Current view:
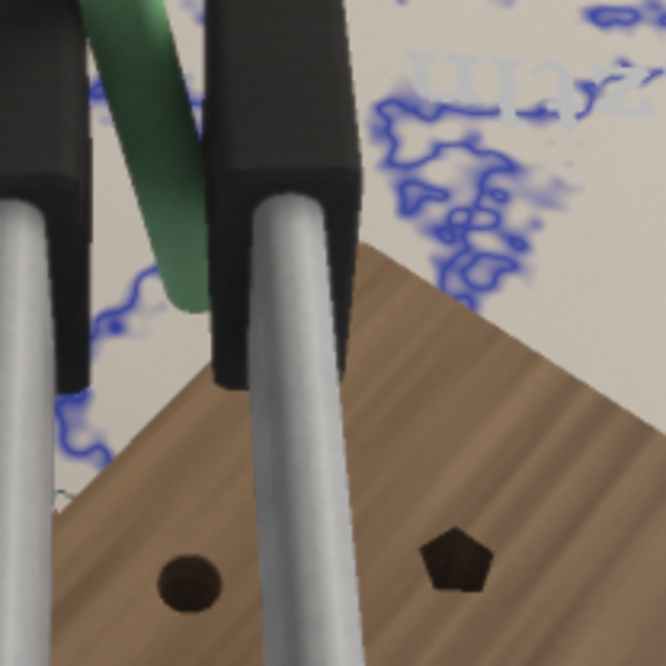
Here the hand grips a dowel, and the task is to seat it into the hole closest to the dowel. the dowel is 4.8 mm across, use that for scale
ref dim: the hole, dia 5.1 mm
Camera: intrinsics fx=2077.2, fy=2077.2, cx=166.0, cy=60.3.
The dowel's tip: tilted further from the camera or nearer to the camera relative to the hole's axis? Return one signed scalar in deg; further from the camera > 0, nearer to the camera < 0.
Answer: 1
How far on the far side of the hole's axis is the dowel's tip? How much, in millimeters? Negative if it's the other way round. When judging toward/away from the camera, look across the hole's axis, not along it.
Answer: -0.4
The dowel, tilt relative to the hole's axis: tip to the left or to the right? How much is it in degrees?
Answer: Right, 12°
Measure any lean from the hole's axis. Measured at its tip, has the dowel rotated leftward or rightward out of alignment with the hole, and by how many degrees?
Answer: Rightward, 12°
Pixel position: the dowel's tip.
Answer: (200, 283)
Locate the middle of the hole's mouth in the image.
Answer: (188, 583)
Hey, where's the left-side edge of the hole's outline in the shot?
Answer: (157, 581)
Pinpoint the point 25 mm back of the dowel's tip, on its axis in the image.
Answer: (128, 30)
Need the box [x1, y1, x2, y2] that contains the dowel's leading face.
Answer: [164, 254, 236, 313]
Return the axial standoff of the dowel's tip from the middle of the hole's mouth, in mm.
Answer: 41.4 mm
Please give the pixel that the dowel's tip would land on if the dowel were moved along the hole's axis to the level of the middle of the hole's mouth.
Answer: (178, 587)
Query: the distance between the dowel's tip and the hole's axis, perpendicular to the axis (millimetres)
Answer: 0.9 mm
